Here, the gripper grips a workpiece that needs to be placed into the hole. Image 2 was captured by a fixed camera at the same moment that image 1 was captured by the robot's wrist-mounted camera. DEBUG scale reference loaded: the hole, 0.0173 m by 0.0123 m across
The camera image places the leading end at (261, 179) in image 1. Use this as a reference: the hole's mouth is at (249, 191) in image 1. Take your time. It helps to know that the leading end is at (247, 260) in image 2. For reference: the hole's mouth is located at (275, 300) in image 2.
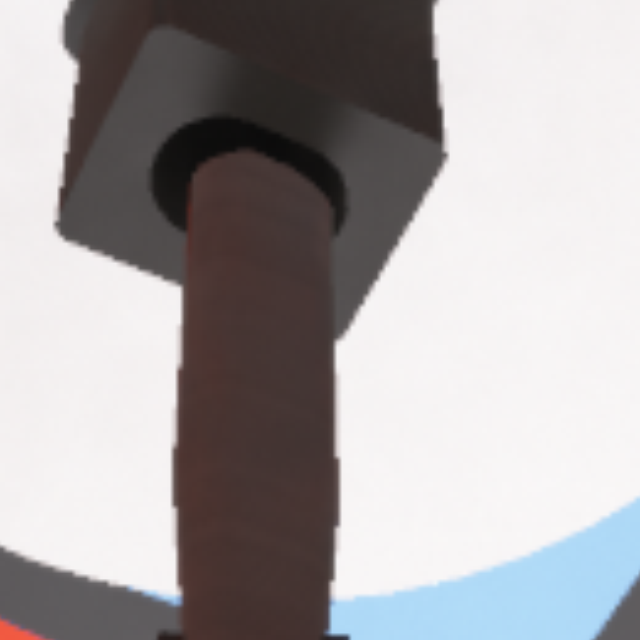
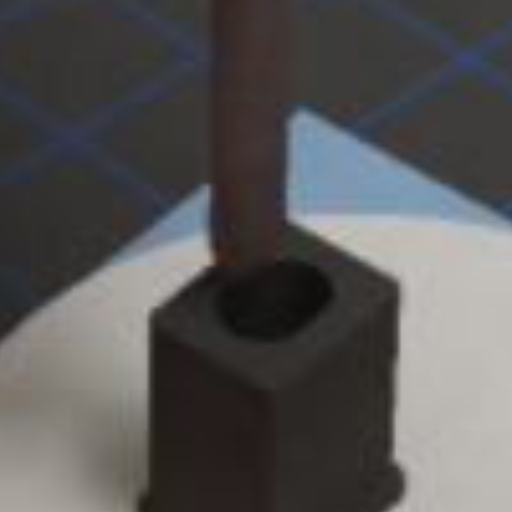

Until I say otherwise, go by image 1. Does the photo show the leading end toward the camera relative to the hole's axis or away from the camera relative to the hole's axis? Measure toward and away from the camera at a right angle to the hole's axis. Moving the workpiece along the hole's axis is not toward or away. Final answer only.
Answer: toward
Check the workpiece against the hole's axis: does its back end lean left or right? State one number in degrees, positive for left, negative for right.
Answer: 0.0
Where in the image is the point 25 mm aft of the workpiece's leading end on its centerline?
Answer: (258, 345)
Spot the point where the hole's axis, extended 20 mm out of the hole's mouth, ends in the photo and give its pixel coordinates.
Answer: (246, 319)
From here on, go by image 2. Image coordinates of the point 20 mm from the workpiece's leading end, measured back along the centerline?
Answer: (249, 145)
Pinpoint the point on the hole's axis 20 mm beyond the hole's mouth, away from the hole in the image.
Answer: (278, 186)
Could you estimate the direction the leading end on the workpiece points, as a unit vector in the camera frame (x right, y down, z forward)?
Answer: [0.02, 0.70, 0.71]
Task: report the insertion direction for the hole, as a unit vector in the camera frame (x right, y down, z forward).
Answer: [0.02, 0.70, 0.71]
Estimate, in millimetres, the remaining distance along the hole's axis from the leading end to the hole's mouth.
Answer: 5 mm
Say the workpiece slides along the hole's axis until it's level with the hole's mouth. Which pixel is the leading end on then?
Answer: (246, 290)
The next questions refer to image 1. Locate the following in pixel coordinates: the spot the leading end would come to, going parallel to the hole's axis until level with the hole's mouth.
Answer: (261, 148)
